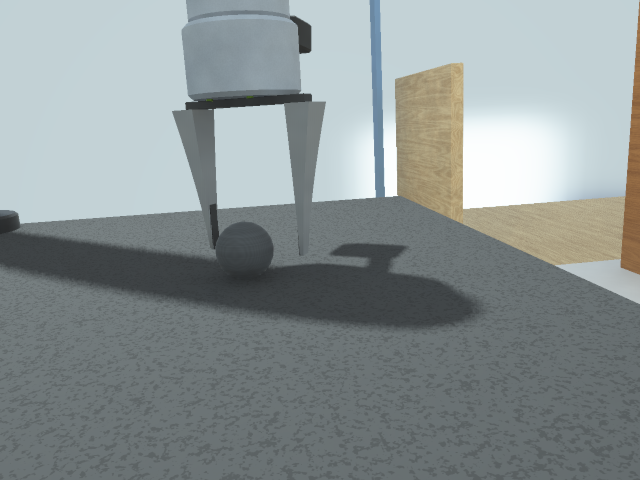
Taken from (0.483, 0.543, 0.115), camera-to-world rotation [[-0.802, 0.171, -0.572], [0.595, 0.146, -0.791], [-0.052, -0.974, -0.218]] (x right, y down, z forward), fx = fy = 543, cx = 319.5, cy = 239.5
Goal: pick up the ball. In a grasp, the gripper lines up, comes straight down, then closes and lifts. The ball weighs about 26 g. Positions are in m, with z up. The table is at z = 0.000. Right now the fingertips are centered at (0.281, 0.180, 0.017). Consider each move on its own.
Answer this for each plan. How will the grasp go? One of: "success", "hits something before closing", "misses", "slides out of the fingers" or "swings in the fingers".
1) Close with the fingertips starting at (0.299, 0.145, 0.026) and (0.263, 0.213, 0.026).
slides out of the fingers
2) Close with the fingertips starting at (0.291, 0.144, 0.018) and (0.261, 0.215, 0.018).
slides out of the fingers
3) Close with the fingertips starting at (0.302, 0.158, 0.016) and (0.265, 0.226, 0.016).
success
